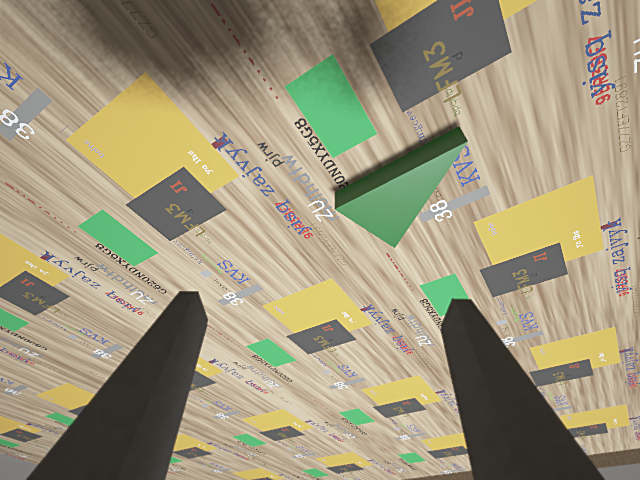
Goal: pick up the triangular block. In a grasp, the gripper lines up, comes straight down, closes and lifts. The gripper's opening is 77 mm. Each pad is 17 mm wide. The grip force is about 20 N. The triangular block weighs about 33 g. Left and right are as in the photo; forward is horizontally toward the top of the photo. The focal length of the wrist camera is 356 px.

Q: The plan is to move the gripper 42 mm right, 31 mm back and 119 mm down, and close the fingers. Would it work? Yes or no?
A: Yes
